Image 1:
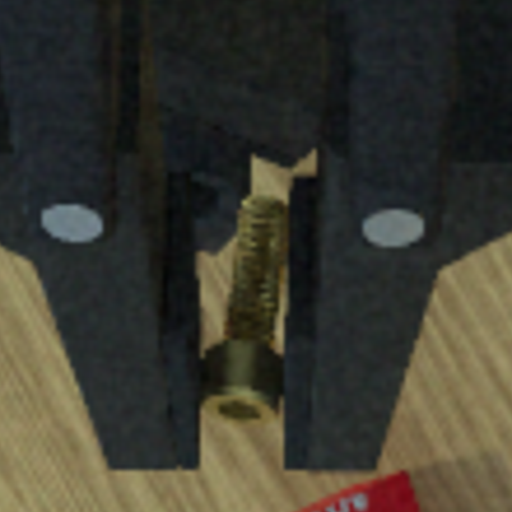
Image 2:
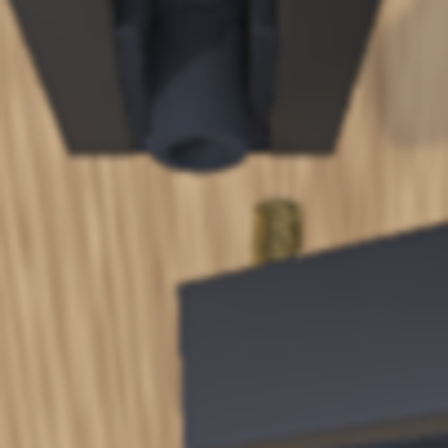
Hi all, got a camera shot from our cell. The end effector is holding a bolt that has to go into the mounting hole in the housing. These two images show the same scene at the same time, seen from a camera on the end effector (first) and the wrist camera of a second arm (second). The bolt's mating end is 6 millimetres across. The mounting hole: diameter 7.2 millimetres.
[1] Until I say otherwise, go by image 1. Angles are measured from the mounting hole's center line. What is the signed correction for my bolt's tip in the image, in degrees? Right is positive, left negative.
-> -4°

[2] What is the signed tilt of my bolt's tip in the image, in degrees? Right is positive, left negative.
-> 4°

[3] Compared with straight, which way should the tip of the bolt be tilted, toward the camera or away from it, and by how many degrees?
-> Away from the camera, 2°

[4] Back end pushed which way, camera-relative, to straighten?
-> Toward the camera.

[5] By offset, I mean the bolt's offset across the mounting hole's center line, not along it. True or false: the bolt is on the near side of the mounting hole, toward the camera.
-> True

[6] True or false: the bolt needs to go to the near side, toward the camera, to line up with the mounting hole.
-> False
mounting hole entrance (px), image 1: (193, 200)
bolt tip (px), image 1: (267, 209)
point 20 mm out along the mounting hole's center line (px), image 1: (181, 357)
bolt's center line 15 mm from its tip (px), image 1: (249, 332)
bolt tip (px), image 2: (278, 208)
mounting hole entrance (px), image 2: (199, 153)
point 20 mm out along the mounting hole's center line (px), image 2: (198, 328)
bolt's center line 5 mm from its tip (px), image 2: (276, 248)
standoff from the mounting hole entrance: 4.1 mm
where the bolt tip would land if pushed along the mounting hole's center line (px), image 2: (278, 174)
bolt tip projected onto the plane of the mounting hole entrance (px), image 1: (269, 176)

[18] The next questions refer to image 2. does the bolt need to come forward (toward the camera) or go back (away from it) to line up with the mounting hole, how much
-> forward, 5.4 mm

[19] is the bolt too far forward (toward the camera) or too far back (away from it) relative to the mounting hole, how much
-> too far back, 5.4 mm

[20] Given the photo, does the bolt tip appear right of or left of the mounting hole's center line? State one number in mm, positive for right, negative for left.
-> 8.8

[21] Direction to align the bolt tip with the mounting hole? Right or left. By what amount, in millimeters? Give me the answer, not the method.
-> 8.8 mm left
